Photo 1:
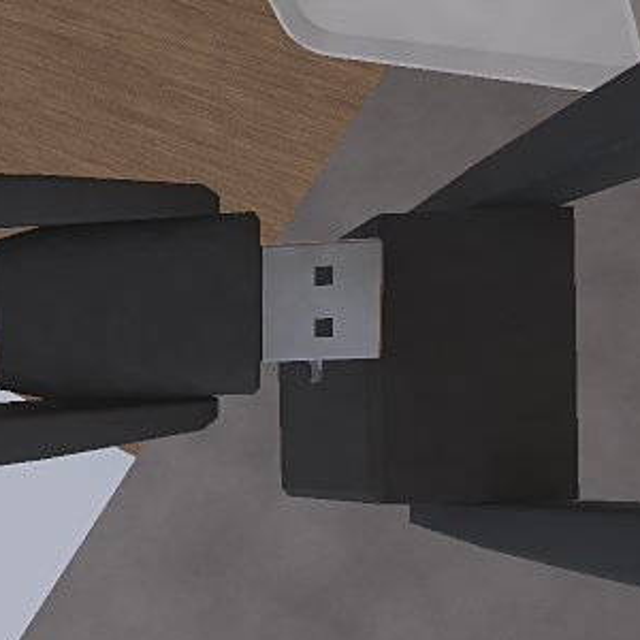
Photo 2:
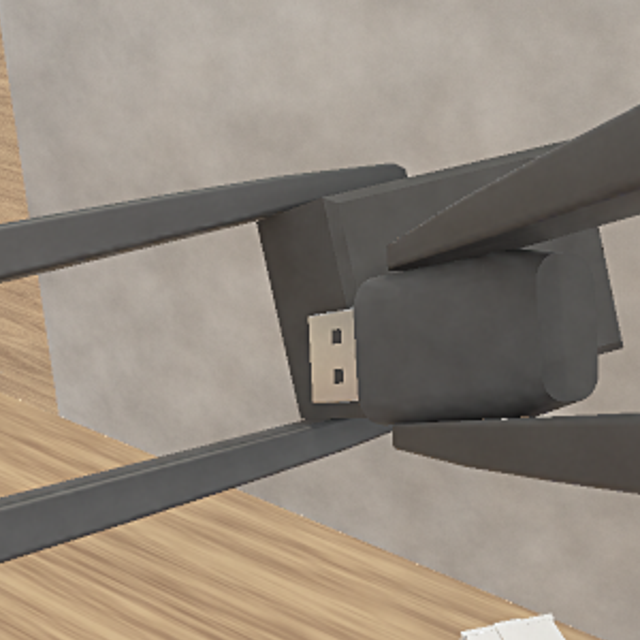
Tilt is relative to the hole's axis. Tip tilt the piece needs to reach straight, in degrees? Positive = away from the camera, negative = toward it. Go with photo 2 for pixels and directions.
+11°
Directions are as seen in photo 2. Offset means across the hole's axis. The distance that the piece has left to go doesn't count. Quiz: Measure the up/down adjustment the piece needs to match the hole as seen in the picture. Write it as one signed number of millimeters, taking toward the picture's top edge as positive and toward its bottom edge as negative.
+3 mm
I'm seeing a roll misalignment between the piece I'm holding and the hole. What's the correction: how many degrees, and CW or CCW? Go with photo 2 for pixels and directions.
11° CCW
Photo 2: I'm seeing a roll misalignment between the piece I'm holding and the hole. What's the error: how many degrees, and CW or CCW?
11° CW
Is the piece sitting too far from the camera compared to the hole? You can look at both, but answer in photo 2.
No
